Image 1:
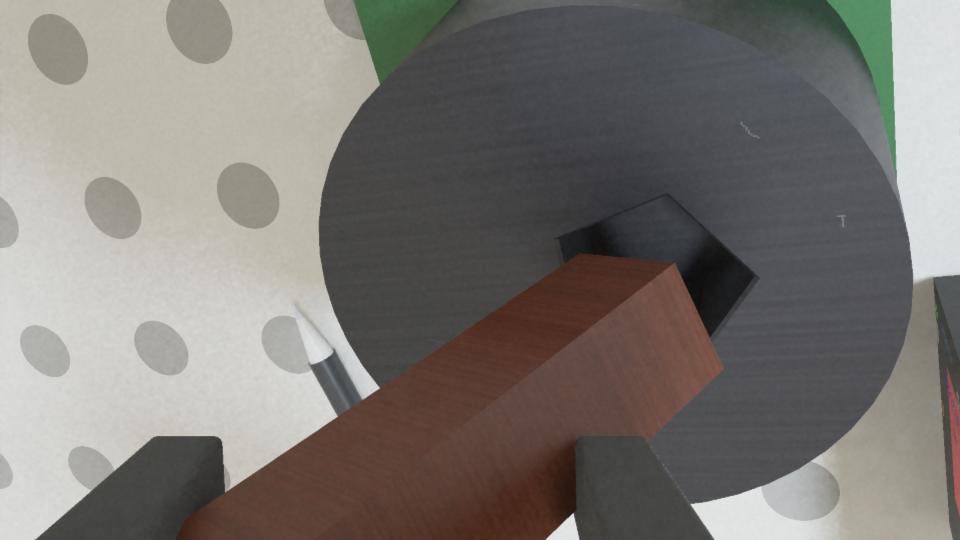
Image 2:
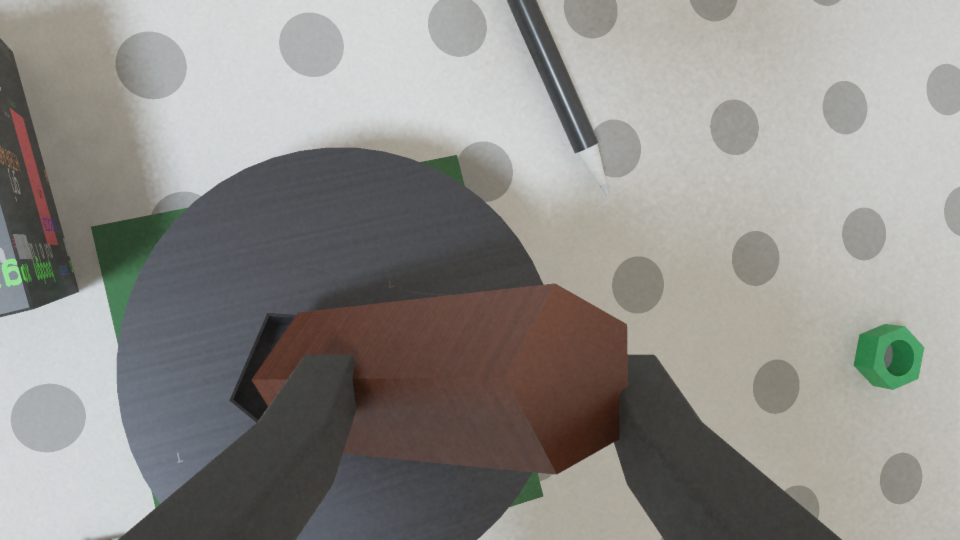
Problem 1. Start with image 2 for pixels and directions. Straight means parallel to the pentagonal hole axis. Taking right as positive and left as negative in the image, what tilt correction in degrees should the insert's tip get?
26.3°
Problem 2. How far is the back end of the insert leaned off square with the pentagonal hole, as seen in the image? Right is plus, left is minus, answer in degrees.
26.3°
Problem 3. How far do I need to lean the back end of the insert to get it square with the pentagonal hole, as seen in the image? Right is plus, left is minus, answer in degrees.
-26.3°
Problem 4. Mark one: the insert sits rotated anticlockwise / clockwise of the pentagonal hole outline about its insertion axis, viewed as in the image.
clockwise
